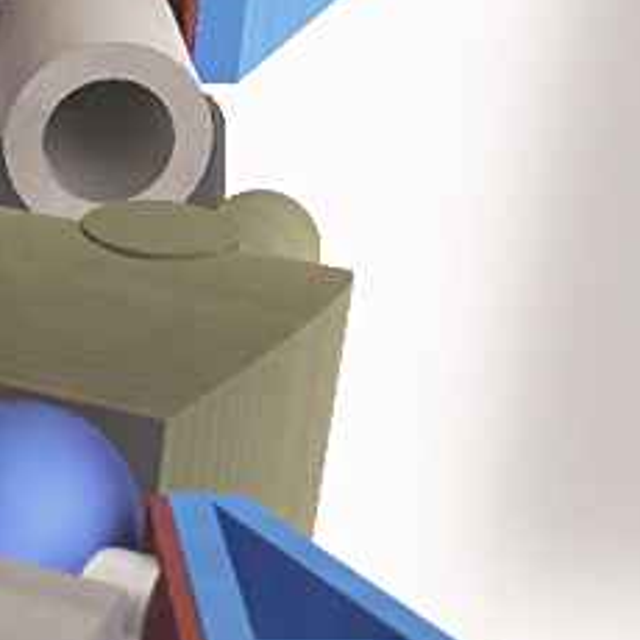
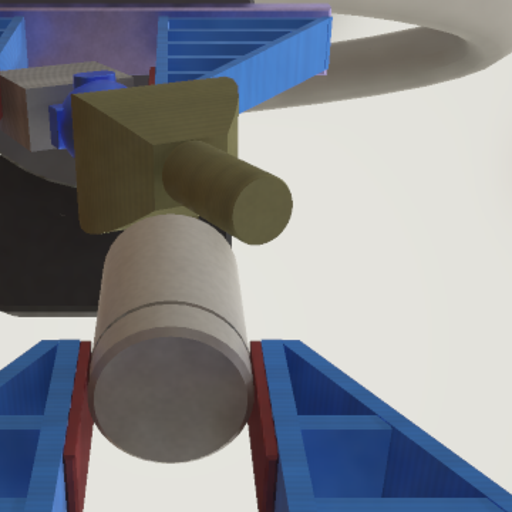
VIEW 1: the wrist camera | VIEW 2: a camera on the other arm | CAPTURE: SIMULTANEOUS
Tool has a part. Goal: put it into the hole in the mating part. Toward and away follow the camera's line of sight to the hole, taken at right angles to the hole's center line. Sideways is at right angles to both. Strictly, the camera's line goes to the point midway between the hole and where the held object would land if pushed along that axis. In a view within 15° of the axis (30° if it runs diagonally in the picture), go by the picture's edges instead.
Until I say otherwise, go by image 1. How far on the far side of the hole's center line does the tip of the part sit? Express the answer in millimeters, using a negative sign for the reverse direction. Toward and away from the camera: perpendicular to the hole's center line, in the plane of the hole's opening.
8

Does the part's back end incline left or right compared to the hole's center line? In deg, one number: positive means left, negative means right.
22

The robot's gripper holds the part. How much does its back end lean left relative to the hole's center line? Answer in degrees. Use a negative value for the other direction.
22

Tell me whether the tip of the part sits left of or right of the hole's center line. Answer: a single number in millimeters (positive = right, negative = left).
8

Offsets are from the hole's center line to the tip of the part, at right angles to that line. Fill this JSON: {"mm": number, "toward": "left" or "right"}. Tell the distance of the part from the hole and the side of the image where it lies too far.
{"mm": 8, "toward": "right"}

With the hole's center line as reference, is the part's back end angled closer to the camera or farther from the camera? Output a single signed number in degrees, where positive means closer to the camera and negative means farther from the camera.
15
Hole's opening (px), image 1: (108, 142)
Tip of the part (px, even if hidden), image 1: (263, 244)
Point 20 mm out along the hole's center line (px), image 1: (141, 267)
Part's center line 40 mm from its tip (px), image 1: (55, 481)
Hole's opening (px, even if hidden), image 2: (170, 276)
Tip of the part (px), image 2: (263, 211)
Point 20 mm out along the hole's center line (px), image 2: (170, 204)
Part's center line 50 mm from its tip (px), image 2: (98, 122)
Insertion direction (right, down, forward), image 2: [0.00, 0.52, -0.85]
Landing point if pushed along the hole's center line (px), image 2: (268, 236)
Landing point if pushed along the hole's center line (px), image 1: (247, 205)
